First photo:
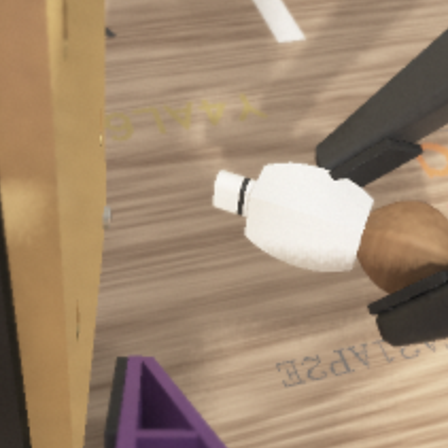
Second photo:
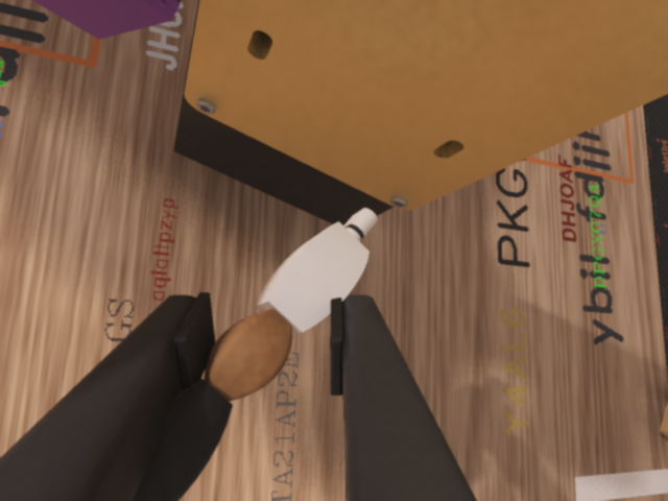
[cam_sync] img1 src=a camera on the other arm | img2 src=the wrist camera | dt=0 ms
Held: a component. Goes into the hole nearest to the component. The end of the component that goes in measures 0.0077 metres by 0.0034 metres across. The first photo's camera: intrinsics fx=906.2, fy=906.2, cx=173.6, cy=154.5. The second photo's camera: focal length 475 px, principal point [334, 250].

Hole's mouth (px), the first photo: [100, 127]
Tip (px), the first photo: [217, 188]
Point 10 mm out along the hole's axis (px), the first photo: [157, 130]
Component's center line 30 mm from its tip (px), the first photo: [395, 245]
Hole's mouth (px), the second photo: [448, 149]
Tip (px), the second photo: [365, 217]
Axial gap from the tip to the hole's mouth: 20.3 mm
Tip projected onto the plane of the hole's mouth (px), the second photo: [395, 126]
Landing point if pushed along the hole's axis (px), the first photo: [94, 182]
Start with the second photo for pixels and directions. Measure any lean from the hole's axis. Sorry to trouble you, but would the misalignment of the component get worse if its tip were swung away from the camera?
Yes
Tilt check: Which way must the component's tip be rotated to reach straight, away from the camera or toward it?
The tip must be rotated 9.7° toward the camera.
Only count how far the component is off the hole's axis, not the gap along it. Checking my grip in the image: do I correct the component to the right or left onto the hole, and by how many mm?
Right, 11.4 mm
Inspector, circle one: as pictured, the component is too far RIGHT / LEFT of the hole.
Left
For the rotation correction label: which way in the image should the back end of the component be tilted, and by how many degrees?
Right, 19.5°
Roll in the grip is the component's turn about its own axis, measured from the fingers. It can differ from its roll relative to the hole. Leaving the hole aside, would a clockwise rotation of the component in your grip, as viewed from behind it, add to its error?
Yes
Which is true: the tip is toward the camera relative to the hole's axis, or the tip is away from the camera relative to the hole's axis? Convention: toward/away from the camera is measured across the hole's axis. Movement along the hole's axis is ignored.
Toward
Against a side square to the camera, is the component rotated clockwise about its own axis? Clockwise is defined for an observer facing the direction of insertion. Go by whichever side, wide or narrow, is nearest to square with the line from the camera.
Yes
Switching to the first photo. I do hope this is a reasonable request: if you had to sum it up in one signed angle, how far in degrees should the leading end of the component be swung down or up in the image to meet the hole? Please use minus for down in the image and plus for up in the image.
-14.3°
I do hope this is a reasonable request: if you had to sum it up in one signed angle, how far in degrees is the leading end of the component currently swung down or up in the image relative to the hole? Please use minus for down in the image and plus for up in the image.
+14.3°
